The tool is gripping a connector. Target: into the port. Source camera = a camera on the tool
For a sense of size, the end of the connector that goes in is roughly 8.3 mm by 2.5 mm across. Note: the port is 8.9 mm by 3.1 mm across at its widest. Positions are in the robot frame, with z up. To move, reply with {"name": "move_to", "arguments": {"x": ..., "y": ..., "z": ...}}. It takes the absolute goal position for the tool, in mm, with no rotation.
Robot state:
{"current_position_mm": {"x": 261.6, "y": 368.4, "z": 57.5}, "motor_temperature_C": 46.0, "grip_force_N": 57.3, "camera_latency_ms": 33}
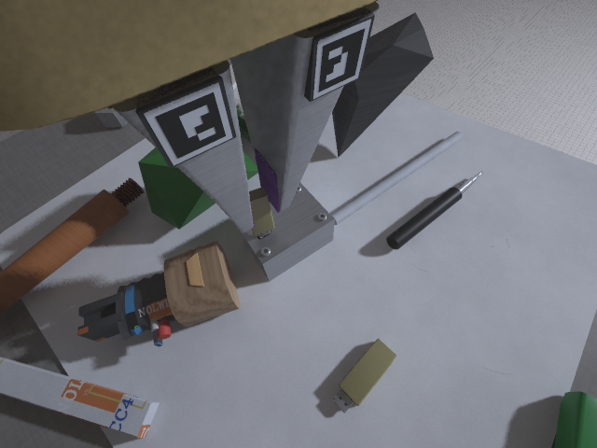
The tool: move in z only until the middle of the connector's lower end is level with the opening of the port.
{"name": "move_to", "arguments": {"x": 261.6, "y": 368.4, "z": 57.2}}
